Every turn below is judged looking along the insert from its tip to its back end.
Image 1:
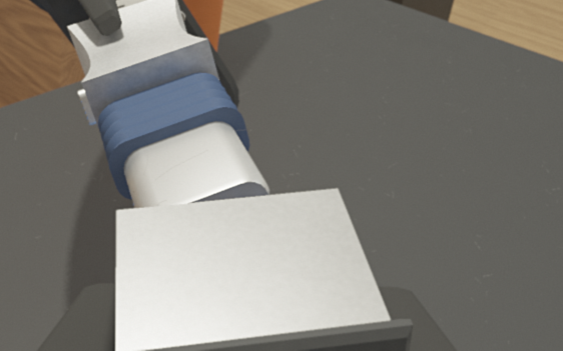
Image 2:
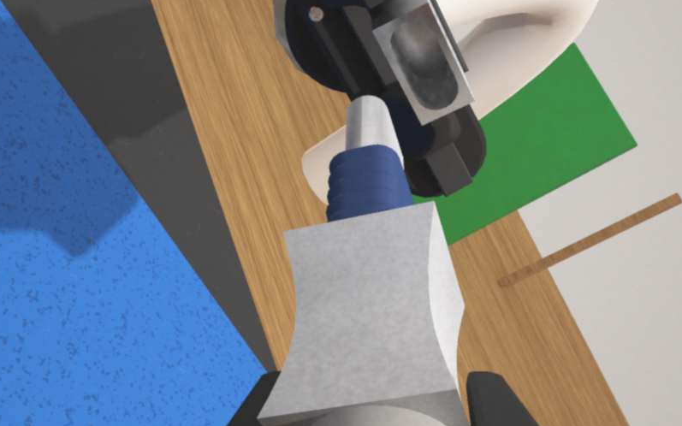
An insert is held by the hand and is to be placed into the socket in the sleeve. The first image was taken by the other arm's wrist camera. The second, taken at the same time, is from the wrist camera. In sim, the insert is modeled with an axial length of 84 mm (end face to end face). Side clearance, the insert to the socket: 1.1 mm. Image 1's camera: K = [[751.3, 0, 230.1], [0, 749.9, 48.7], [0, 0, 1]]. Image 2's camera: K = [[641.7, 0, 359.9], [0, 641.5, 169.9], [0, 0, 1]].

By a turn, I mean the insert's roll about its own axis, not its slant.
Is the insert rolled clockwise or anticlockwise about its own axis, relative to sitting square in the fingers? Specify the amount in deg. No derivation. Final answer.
16 degrees clockwise
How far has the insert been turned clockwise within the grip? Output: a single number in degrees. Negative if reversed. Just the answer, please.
+16
